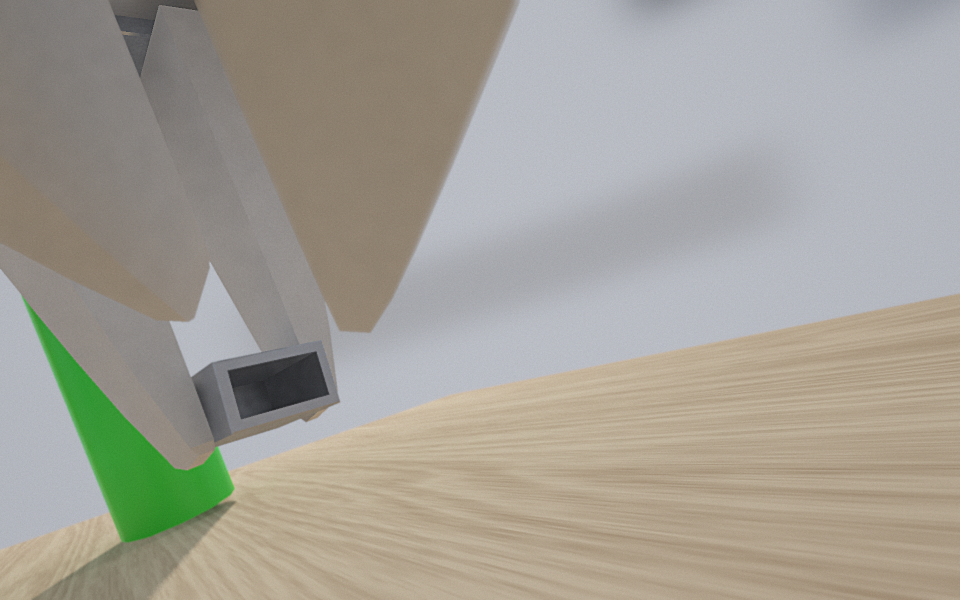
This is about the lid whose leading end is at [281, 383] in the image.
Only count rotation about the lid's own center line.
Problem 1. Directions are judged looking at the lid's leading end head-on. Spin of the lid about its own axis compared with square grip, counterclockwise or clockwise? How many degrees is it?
Clockwise, 4 deg
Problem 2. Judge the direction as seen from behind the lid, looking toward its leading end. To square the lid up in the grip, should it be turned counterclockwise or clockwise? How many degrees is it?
Clockwise, 4 deg
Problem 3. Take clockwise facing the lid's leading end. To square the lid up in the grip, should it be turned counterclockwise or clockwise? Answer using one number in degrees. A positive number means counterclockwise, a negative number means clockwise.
4
